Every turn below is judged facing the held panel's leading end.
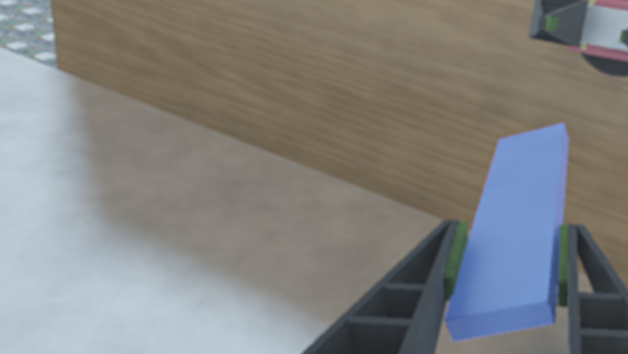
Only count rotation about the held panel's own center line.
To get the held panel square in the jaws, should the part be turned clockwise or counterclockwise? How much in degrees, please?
17 deg counterclockwise
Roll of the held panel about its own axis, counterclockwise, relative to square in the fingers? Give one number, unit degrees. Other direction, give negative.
-17
